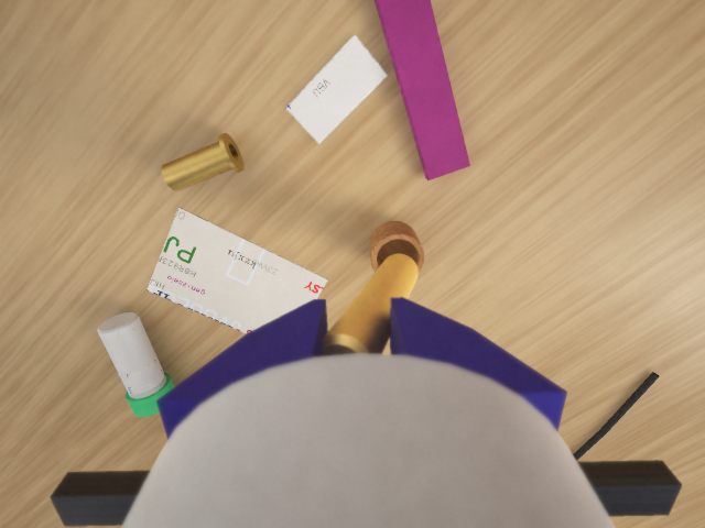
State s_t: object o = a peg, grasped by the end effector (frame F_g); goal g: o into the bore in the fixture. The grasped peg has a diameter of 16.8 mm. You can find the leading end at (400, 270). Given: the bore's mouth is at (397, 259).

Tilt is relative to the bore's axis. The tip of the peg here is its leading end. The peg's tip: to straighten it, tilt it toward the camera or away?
Toward, by 10°.
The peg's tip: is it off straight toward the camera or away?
Away, by 10°.
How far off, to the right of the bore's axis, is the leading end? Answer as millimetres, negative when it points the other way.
0
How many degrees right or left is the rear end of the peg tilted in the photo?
15° left.
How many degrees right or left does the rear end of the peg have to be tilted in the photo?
15° right.
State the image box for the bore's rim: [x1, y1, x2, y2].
[376, 239, 418, 278]
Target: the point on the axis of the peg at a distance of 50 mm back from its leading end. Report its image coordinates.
(372, 315)
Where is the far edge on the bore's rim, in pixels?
(402, 277)
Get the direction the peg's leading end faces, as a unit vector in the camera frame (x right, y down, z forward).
[0.30, -0.30, 0.91]
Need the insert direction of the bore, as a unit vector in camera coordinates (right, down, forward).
[0.00, -0.39, 0.92]
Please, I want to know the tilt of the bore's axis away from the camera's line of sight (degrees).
23°
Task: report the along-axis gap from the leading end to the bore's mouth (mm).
13 mm
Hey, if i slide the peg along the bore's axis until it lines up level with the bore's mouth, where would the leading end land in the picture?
(397, 259)
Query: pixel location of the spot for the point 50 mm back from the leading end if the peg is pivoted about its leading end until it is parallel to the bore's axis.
(416, 329)
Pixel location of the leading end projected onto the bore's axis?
(400, 270)
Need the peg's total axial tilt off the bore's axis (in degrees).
18°
